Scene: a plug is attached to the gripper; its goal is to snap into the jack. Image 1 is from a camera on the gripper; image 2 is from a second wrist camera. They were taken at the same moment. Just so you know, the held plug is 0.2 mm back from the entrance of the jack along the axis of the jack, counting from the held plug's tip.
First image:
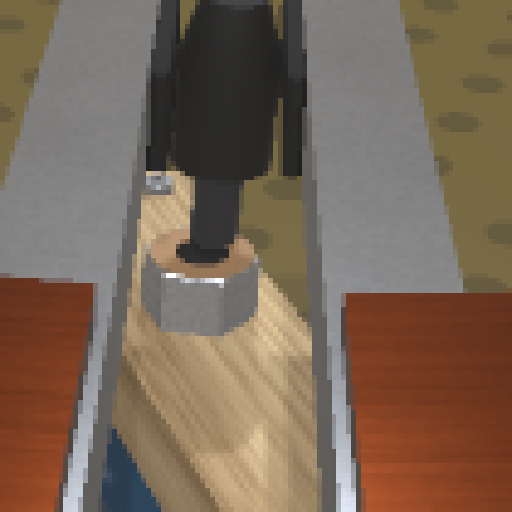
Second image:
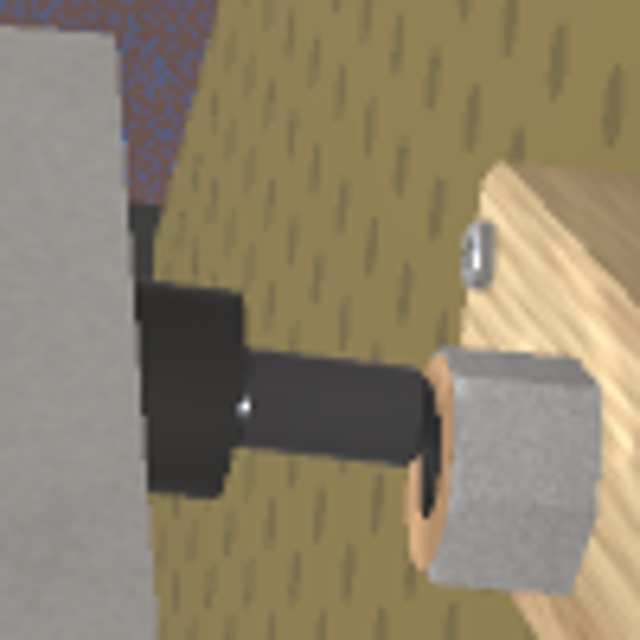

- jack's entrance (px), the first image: (202, 252)
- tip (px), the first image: (212, 241)
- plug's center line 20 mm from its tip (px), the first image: (227, 88)
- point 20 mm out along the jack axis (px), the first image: (211, 99)
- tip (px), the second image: (426, 419)
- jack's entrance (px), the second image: (430, 463)
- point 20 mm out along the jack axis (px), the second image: (62, 430)
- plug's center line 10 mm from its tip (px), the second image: (244, 397)
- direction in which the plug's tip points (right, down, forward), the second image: [0.99, 0.12, 0.08]
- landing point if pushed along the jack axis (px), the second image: (430, 419)
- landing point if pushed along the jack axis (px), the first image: (212, 242)
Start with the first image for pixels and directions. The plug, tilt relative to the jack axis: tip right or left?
left
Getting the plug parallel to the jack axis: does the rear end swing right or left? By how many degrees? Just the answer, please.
2° left
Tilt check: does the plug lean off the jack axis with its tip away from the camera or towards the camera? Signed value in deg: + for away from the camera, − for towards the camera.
0
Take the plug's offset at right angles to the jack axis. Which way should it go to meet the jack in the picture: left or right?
Left
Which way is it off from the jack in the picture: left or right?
Right
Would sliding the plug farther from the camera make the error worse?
Yes
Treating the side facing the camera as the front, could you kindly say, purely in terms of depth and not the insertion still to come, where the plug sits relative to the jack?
Behind it
